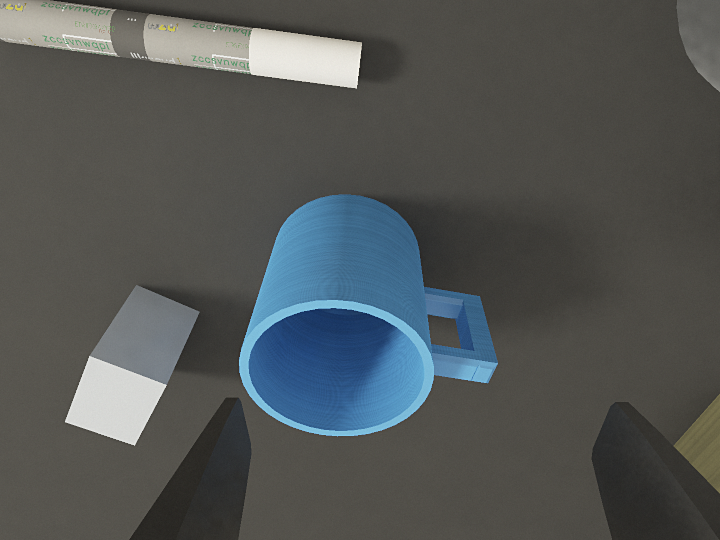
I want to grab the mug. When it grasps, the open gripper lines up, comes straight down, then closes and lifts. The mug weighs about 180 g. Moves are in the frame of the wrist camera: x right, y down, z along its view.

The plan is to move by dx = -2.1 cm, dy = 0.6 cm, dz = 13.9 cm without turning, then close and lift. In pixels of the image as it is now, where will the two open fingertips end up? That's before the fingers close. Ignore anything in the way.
[268, 348] and [423, 350]

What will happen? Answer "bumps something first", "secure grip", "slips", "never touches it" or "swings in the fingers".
secure grip
